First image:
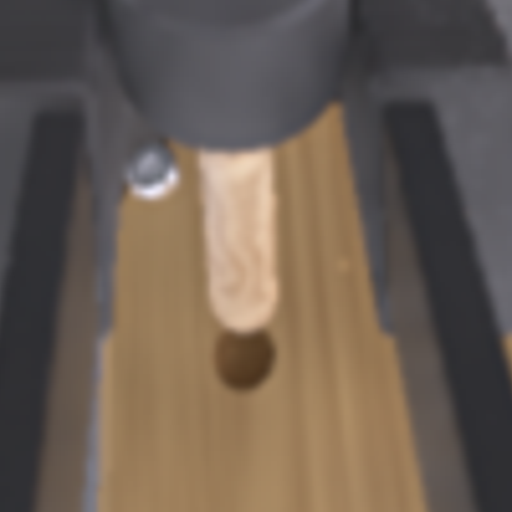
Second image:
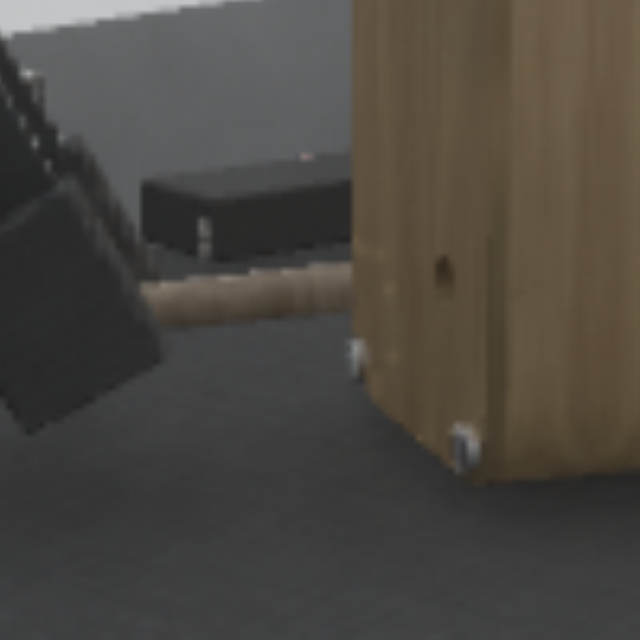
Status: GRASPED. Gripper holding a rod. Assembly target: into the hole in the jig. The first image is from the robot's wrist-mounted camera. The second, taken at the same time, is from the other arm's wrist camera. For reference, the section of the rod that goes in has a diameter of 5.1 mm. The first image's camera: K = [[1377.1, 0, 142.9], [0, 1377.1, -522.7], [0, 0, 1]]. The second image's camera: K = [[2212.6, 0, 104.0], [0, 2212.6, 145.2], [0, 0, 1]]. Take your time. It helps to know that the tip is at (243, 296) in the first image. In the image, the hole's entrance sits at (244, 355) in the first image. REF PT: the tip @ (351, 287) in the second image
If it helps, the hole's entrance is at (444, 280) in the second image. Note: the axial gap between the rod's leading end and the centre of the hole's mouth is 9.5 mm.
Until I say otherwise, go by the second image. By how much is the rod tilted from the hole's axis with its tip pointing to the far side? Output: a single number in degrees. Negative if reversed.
-15

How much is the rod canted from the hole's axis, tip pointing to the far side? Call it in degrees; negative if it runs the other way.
-15

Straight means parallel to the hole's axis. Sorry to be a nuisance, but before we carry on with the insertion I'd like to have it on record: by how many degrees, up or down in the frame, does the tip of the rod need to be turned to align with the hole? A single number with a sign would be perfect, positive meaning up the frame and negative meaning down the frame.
-2°

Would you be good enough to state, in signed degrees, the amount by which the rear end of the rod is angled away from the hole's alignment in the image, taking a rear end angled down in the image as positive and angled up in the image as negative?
+2°

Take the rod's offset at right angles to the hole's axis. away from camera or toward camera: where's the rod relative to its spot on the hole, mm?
away from camera, 3 mm
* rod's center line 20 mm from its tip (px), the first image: (235, 147)
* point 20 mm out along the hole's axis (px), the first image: (174, 251)
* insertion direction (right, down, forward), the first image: [0.30, 0.76, 0.58]
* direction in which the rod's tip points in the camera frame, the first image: [0.07, 0.84, 0.53]
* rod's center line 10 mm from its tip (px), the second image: (257, 297)
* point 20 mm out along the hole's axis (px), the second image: (263, 293)
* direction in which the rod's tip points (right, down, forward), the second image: [0.99, -0.11, -0.04]
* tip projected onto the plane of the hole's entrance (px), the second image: (436, 280)
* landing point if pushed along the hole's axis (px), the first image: (272, 342)

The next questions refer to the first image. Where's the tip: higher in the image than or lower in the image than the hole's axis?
higher

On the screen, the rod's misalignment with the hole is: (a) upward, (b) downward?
(a) upward
